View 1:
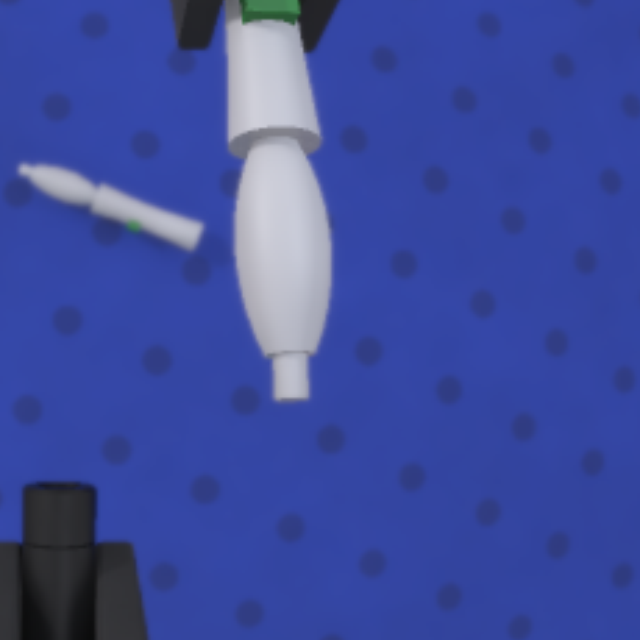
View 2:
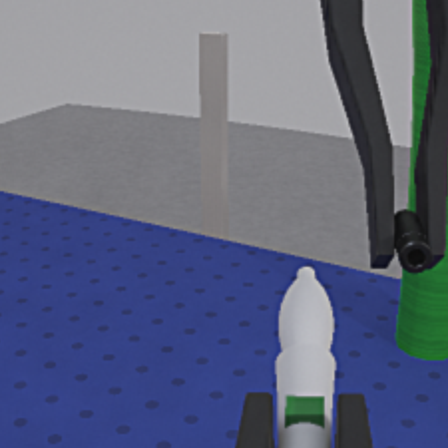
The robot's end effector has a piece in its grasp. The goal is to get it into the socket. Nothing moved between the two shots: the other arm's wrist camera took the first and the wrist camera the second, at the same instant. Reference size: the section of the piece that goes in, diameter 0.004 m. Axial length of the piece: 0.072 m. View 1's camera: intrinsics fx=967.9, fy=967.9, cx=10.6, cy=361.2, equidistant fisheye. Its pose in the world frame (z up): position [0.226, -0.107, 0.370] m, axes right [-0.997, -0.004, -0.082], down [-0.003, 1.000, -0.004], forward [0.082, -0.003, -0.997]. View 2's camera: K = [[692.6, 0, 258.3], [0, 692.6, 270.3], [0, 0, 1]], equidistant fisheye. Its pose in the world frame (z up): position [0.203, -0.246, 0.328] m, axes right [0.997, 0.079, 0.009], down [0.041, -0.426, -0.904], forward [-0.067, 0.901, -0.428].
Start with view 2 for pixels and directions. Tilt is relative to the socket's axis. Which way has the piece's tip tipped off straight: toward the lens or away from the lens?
Toward the lens, by 10°.
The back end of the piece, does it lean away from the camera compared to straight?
Yes
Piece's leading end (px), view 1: (291, 399)
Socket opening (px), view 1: (59, 485)
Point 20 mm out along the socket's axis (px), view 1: (60, 308)
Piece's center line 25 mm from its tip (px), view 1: (278, 191)
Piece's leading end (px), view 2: (306, 273)
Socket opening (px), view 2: (416, 258)
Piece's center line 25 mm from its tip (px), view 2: (305, 345)
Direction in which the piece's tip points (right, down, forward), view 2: [0.06, -0.57, 0.82]
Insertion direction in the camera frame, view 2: [0.08, -0.41, 0.91]
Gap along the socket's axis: 9.7 mm
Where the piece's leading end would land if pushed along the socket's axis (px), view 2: (307, 256)
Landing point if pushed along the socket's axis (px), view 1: (290, 484)
